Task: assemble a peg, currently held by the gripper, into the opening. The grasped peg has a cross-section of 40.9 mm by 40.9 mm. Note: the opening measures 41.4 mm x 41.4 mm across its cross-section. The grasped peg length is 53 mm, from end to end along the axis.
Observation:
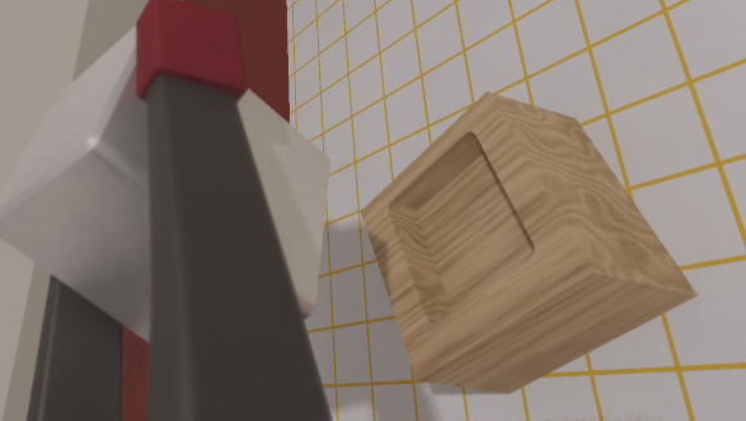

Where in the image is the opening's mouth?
(451, 226)
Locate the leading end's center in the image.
(255, 260)
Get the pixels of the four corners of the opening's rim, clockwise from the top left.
(386, 206), (471, 127), (538, 252), (430, 326)
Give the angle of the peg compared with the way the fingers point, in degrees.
109
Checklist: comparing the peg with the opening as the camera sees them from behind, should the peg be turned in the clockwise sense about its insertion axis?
No
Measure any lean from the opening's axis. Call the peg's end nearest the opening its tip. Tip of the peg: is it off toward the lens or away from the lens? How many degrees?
Away from the lens, 3°
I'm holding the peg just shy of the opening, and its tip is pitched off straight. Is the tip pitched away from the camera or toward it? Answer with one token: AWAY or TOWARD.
AWAY
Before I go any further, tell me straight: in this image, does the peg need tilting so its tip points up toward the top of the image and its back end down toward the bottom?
Yes
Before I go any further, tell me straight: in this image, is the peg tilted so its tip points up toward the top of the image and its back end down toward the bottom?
No
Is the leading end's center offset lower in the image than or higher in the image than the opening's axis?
Lower
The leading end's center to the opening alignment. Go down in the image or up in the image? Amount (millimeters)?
18.0 mm up
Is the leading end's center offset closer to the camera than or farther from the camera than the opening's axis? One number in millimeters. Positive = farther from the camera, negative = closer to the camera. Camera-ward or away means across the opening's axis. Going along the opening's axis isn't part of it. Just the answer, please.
-24.2
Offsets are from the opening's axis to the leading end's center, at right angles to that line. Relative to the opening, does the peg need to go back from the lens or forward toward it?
Back from the lens, 24.2 mm.
